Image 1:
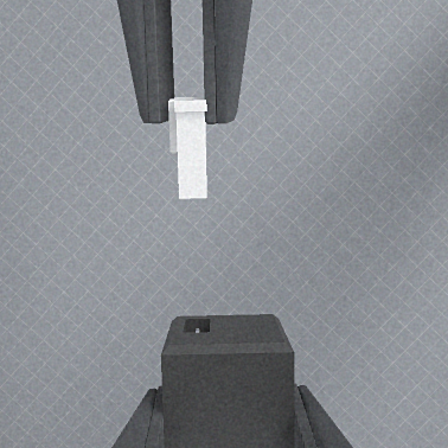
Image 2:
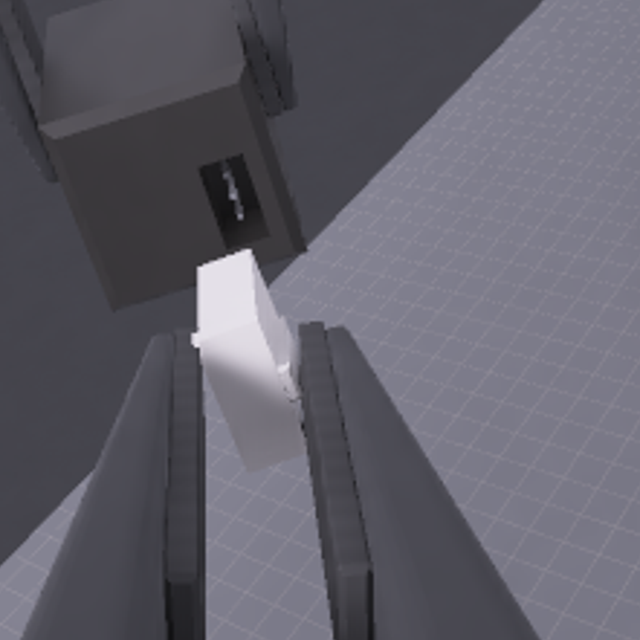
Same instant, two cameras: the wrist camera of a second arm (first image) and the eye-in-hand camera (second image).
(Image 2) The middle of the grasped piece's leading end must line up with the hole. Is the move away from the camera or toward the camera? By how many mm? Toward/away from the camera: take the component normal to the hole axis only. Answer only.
4.8 mm away

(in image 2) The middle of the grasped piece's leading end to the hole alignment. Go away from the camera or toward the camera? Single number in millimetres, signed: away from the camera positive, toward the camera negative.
4.8

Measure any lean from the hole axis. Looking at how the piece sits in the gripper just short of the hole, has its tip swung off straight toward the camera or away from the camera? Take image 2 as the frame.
Its tip has swung 10° away from the camera.

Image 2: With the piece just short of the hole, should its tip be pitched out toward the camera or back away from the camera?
Out toward the camera

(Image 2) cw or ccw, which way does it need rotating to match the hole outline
cw

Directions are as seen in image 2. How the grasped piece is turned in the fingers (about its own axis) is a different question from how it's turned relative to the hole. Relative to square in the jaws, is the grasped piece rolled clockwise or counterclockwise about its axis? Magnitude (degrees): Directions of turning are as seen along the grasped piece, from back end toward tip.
18 degrees counterclockwise

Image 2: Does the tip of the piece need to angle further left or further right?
Further left

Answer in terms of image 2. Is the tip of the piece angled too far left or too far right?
Too far right

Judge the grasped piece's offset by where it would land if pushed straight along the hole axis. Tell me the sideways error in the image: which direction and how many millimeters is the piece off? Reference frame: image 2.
Left, 0.7 mm

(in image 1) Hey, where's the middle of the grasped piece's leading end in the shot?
(192, 193)

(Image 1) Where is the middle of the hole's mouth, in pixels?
(197, 325)

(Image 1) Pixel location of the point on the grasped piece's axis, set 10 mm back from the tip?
(190, 144)

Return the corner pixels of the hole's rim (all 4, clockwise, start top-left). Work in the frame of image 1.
(185, 319), (210, 318), (209, 332), (182, 332)

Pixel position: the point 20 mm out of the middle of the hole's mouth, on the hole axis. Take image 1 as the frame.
(194, 236)

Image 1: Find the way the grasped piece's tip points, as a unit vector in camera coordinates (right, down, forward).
[0.02, 0.95, 0.32]

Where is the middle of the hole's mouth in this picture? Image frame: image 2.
(234, 202)

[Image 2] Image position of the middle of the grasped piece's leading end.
(245, 308)

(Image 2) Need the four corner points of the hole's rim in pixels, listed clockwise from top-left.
(197, 167), (242, 153), (270, 236), (226, 250)

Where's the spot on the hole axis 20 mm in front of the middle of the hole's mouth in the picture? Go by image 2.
(250, 294)

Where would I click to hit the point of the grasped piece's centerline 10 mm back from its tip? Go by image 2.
(249, 352)

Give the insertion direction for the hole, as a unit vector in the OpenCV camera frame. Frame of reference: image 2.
[-0.07, -0.38, 0.92]

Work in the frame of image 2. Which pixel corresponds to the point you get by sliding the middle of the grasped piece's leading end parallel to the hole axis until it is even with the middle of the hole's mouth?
(223, 169)

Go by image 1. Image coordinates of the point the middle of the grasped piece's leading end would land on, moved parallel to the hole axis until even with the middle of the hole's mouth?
(196, 330)
